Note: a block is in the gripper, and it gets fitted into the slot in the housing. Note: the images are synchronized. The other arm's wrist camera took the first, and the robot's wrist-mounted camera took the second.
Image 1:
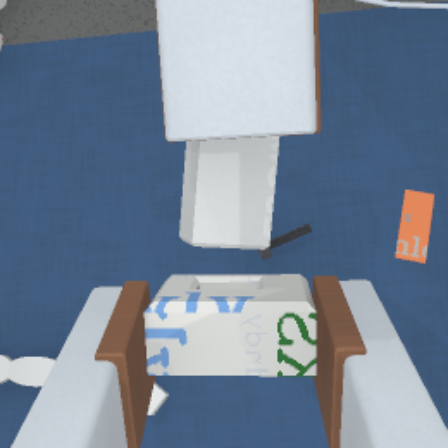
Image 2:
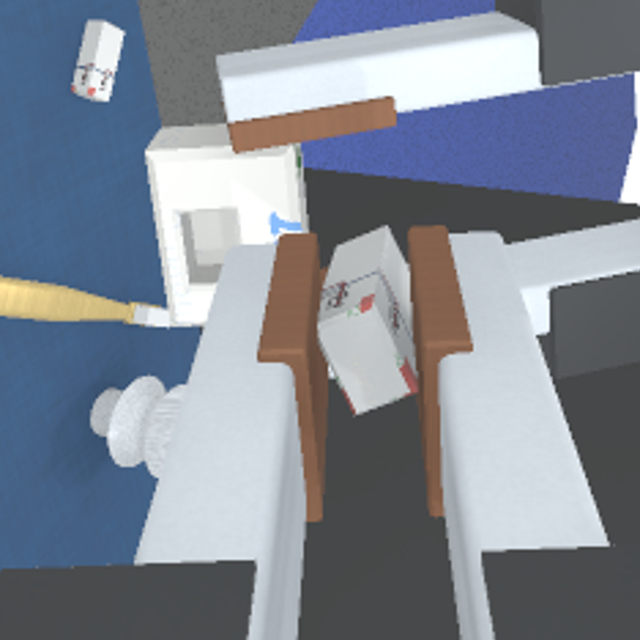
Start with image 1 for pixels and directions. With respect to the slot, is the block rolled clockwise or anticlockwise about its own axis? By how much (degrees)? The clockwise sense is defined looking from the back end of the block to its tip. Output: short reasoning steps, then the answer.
Across its tip, its midline runs from (189, 243) to (255, 246)
Matched to the slot, that would run from (188, 241) to (258, 248)
So it's rolled about 22° anticlockwise
So: 22 degrees anticlockwise
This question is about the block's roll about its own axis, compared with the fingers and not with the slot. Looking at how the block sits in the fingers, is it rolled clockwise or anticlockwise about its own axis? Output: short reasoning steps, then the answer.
Across its tip, its midline runs from (189, 243) to (255, 246)
Square in the fingers, that would run from (188, 241) to (258, 248)
So it's rolled about 22° anticlockwise
So: Anticlockwise
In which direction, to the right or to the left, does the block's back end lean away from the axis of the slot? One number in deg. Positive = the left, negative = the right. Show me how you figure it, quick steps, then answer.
Tip at (223, 245)
10 mm back along its center line: (227, 193)
If it were straight, that would be at (221, 193)
The difference has a component of 5.5 px to the right
At about 5.19 px/mm, that's 5.5 / 5.19 = 1.1 mm
Its back end leans asin(1.1 / 10) = 6° that way, so its tip points to the left
So: -6
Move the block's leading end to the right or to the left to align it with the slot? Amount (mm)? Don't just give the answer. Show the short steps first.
Tip at (223, 245), slot at (227, 282)
Gap along the axis ≈ 16.7 mm
Pushed straight in, it lands at (225, 326)
Its miss has a component of 3.0 px to the left
Scale that way ≈ 4.32 px/mm
Offset = 3.0 / 4.32 = 0.7 mm
So: 0.7 mm right
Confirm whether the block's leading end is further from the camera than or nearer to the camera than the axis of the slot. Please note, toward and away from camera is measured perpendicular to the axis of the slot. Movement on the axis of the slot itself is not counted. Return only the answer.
Nearer
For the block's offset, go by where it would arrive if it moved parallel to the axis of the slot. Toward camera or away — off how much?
34.4 mm toward the camera.
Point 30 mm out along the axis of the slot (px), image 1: (224, 167)
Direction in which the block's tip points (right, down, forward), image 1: [-0.08, 0.99, 0.10]
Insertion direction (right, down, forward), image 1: [0.02, 0.98, 0.18]
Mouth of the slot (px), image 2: (209, 251)
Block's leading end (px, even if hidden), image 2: (379, 270)
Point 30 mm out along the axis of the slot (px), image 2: (182, 326)
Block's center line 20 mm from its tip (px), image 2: (371, 315)
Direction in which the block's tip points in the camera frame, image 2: [0.11, -0.24, 0.96]
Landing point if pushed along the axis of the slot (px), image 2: (377, 233)
